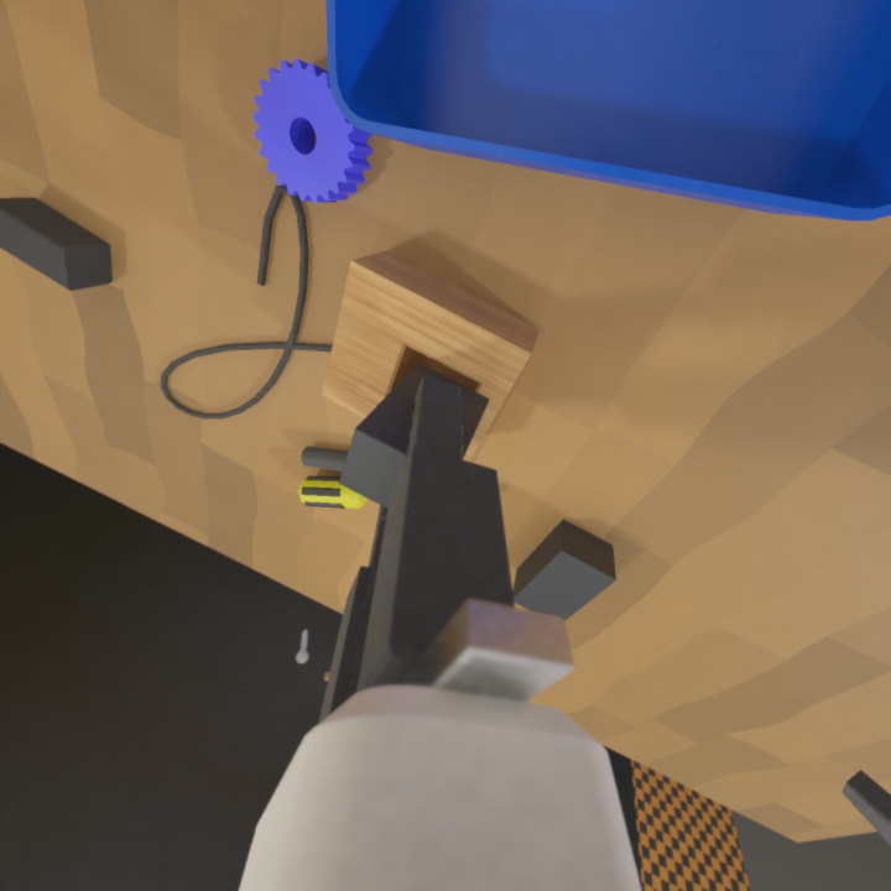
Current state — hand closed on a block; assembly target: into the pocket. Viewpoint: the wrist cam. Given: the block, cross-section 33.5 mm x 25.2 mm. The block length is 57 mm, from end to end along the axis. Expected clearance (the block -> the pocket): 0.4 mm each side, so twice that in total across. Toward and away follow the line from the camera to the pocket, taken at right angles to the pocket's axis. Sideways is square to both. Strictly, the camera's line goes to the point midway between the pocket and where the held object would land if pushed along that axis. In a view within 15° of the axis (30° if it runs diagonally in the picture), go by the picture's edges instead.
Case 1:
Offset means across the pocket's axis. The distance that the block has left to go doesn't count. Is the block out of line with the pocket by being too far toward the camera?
No
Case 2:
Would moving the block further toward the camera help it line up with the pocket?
Yes
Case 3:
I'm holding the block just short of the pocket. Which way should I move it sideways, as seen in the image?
Left.
